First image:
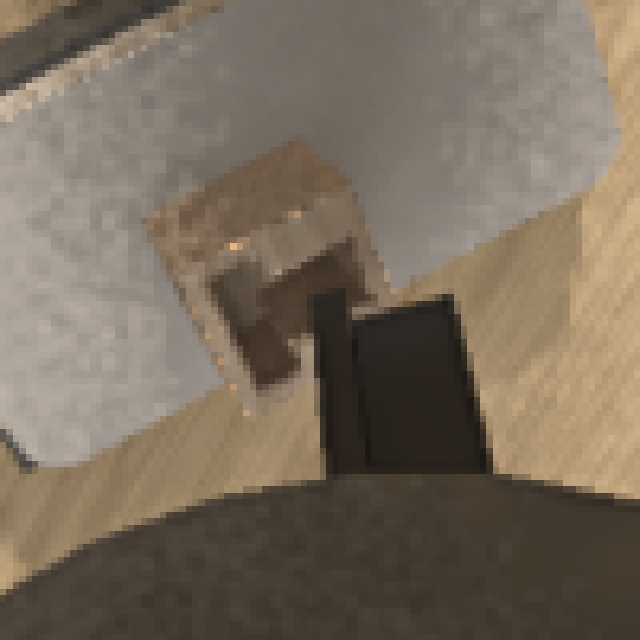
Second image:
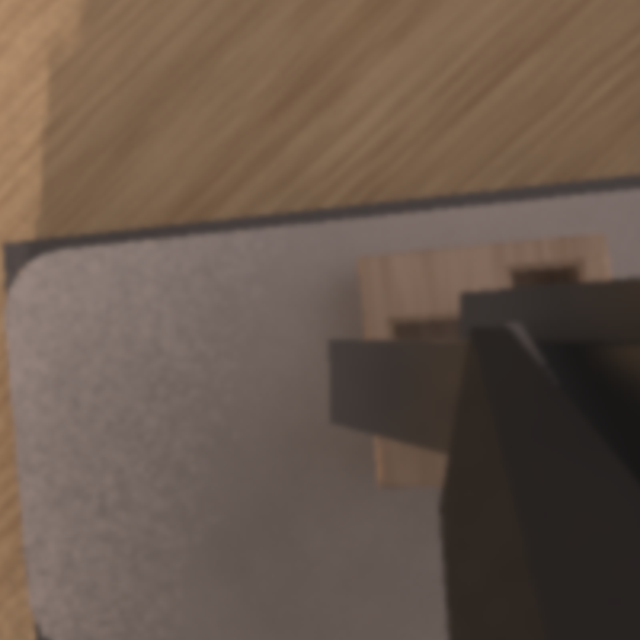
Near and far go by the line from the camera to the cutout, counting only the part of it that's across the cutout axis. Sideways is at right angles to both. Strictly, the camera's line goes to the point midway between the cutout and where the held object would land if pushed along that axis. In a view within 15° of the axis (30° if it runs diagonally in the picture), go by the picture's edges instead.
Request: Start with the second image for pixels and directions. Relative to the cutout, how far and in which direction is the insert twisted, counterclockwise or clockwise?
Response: It's twisted 5° clockwise.
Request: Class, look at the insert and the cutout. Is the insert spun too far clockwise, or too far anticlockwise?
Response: clockwise
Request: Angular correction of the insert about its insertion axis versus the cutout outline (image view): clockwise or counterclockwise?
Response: counterclockwise
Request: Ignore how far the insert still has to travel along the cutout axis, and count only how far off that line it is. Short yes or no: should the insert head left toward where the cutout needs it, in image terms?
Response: No
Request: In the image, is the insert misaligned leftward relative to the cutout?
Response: Yes
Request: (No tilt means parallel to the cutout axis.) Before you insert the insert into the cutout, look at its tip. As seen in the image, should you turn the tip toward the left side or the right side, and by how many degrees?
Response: The right side, 18 degrees
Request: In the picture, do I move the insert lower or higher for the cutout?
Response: Move it higher in the picture.
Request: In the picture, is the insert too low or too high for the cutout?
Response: It's too low in the picture.
